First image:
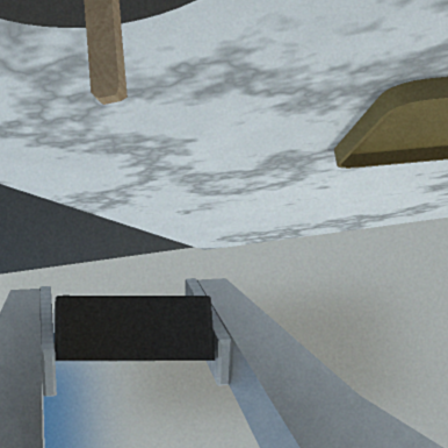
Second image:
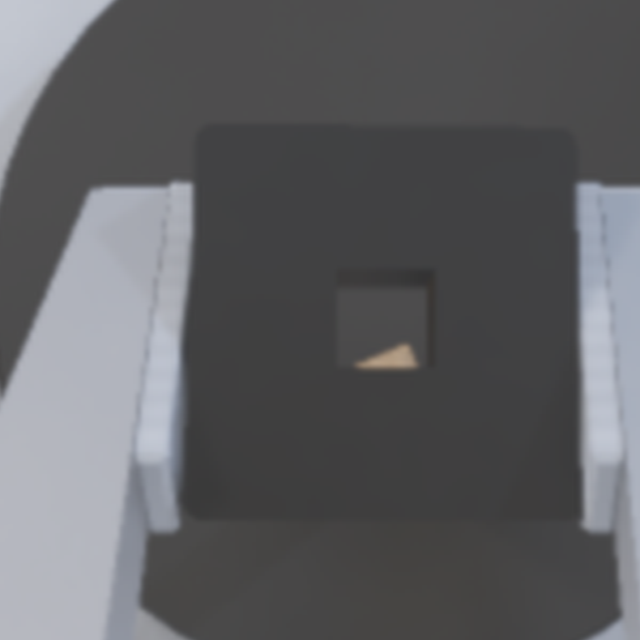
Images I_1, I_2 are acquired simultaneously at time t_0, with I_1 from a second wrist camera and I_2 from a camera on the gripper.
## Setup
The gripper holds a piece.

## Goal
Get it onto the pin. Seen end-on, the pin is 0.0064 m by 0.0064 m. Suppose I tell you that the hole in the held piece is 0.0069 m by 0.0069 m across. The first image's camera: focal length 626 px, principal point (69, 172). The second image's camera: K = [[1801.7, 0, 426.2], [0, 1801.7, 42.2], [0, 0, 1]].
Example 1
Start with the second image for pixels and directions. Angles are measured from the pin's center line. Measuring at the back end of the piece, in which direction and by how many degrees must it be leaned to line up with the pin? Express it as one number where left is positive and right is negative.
+3°

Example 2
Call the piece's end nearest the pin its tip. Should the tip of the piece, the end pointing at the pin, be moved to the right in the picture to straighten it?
Yes

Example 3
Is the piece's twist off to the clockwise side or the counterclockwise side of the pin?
clockwise
